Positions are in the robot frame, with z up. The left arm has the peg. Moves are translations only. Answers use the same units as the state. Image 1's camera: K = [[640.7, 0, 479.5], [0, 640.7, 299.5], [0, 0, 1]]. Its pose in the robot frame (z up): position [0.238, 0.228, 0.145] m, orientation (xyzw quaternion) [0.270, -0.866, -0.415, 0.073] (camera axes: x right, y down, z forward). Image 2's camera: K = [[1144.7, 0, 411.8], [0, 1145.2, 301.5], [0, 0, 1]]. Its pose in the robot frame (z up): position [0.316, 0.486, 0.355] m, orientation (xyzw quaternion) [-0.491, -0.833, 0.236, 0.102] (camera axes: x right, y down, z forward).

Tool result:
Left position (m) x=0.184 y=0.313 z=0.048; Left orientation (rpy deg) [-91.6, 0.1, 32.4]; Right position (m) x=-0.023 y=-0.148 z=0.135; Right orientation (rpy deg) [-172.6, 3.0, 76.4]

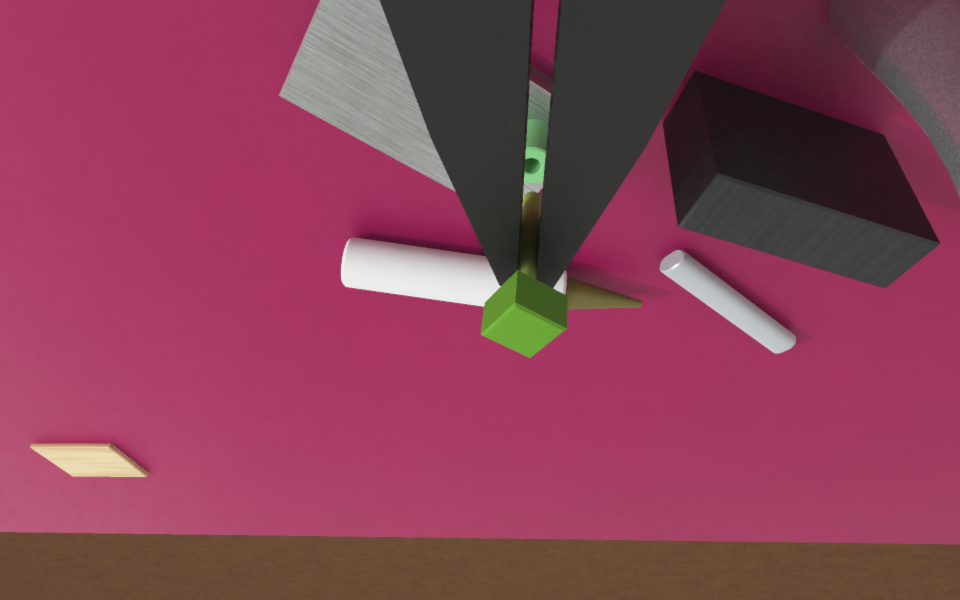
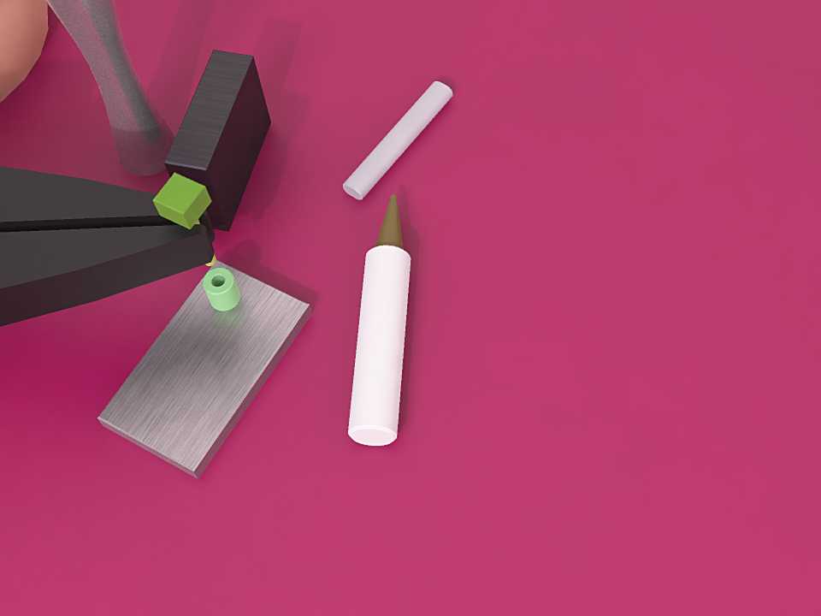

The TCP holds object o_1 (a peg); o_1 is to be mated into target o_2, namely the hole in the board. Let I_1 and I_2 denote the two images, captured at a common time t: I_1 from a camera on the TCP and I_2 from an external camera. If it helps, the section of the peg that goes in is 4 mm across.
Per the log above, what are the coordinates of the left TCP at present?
x=0.184 y=0.313 z=0.048

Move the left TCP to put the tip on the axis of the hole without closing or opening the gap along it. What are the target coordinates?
x=0.185 y=0.313 z=0.048
